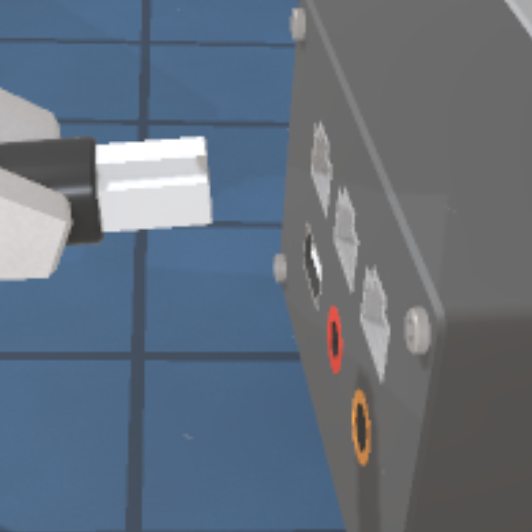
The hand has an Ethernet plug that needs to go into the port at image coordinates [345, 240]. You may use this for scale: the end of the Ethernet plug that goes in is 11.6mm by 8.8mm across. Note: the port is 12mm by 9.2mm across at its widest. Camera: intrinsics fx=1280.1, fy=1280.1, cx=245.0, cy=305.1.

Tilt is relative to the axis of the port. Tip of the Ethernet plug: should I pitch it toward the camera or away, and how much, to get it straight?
Away, 5.1°
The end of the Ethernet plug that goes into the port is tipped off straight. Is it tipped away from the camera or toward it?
toward
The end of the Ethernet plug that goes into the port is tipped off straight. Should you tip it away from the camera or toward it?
away
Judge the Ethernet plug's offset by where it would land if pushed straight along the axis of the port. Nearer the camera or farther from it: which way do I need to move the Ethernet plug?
Farther from it.
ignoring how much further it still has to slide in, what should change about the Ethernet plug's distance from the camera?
make it farther
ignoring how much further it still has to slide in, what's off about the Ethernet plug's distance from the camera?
it's too close
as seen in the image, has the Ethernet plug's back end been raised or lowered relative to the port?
it's been lowered.
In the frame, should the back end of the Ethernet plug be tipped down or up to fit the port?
up
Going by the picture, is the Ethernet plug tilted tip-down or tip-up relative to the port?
tip-up
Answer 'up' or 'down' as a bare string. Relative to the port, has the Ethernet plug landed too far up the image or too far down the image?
up
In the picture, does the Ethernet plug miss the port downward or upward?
It misses upward in the picture.
